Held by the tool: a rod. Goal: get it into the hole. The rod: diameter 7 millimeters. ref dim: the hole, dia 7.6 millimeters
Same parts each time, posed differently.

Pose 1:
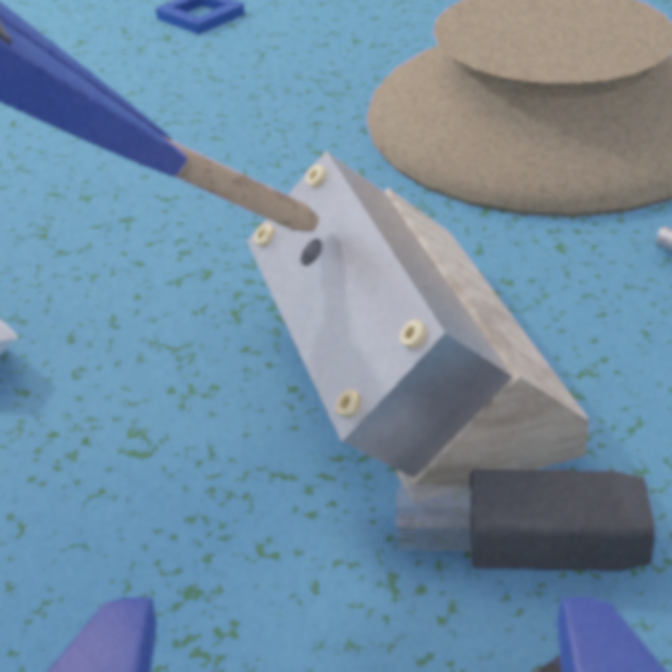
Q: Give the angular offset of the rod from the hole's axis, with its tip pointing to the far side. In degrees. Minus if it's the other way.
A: -7.4
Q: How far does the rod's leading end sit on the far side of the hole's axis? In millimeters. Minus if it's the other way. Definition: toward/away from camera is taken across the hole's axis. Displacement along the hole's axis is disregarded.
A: -1.1
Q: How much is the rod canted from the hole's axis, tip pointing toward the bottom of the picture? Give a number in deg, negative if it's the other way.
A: -7.6
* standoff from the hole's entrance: 4.2 mm

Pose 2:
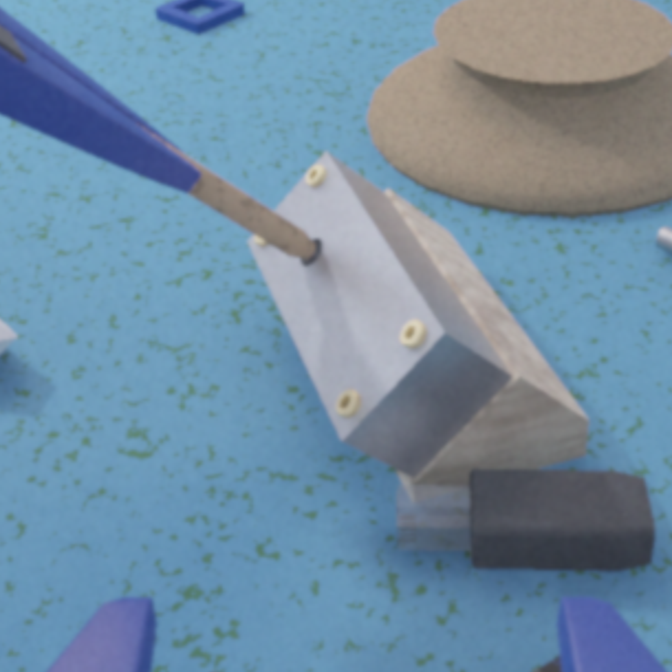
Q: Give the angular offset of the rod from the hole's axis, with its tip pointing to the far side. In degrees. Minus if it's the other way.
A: -0.2
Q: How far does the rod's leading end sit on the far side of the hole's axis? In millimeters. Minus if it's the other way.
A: -0.1
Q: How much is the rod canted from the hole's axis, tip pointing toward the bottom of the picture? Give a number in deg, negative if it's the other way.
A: -0.3
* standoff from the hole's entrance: 0.9 mm

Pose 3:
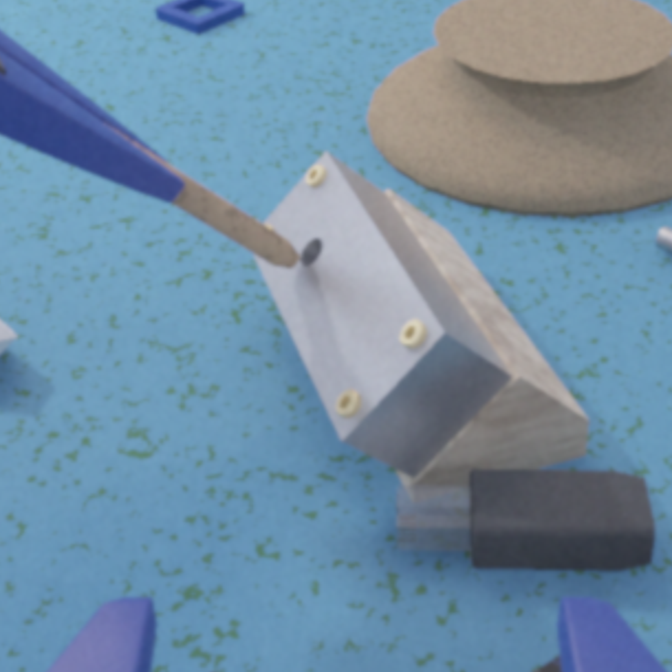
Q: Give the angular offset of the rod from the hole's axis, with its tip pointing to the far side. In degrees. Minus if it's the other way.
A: 0.0
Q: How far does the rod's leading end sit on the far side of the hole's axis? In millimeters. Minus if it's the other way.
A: 0.9
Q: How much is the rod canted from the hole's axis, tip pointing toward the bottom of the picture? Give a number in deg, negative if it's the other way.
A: 0.0
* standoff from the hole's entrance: 2.5 mm
